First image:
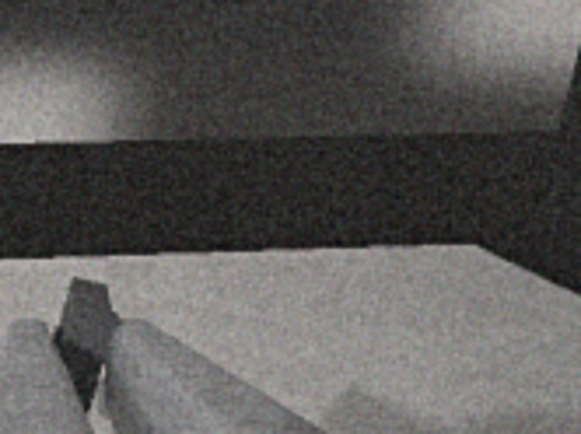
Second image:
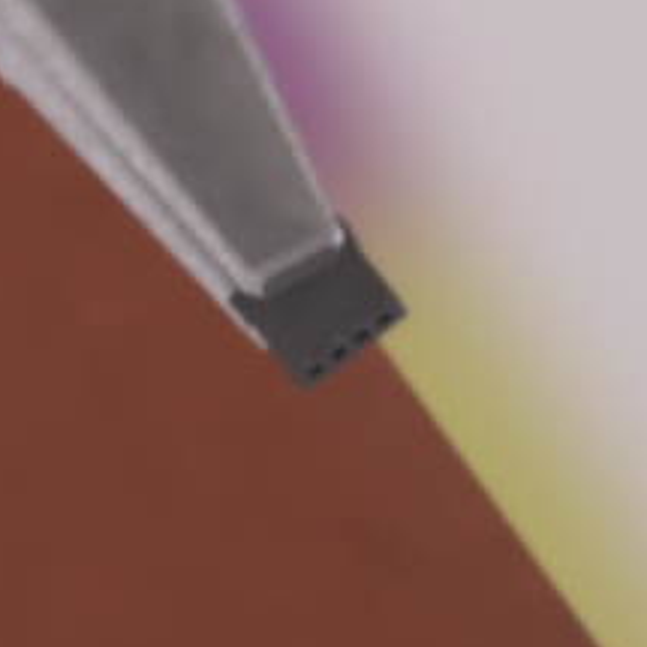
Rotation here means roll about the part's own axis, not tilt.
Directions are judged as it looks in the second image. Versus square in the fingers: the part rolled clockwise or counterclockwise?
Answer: counterclockwise
